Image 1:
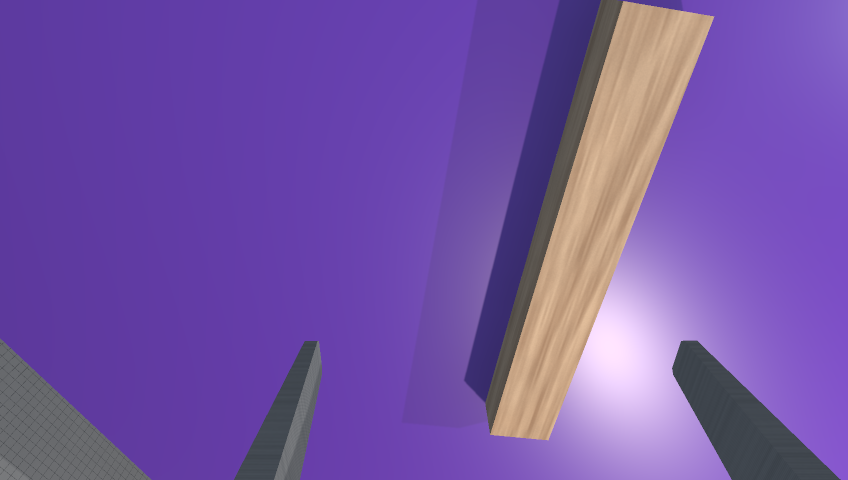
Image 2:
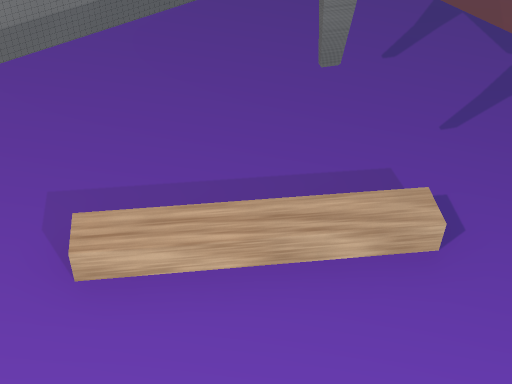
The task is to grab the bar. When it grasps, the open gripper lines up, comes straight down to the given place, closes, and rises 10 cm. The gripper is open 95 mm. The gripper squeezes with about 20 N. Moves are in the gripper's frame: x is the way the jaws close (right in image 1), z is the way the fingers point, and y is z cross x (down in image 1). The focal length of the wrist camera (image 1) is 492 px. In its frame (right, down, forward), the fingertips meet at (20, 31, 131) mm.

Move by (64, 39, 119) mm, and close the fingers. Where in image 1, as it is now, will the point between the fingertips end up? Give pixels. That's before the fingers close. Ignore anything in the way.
(582, 256)

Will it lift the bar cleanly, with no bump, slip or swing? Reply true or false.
true
